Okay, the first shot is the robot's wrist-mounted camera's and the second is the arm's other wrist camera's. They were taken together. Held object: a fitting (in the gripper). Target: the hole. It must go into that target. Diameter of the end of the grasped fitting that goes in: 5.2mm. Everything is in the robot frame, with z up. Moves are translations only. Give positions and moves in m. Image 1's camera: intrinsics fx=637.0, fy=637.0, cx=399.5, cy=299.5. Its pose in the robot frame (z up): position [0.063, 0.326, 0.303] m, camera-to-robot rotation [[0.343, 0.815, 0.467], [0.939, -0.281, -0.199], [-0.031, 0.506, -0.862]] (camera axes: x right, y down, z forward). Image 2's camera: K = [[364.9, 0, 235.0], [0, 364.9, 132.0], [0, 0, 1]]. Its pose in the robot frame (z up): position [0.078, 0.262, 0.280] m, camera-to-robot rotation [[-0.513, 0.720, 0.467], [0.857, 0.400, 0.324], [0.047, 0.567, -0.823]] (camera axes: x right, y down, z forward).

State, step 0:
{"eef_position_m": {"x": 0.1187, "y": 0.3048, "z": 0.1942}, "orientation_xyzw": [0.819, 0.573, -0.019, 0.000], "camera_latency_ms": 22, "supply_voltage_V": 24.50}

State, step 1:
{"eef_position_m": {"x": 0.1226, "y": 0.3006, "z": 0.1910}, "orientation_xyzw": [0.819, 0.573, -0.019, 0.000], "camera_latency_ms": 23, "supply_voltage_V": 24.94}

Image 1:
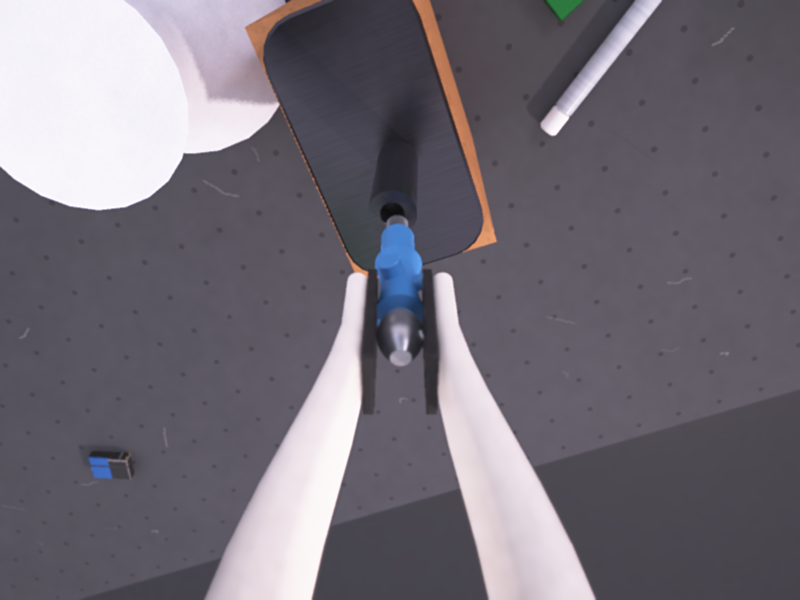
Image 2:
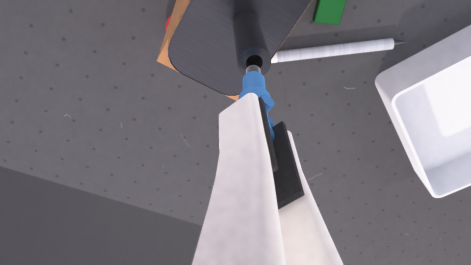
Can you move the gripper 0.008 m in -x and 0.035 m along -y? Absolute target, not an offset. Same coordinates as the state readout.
{"x": 0.1146, "y": 0.2656, "z": 0.1910}
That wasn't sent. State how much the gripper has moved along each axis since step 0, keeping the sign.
{"x": 0.0039, "y": -0.0042, "z": -0.0032}
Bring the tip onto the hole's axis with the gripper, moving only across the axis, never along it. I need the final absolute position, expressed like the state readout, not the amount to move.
{"x": 0.1205, "y": 0.3000, "z": 0.1910}
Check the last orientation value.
[0.819, 0.573, -0.019, 0.000]
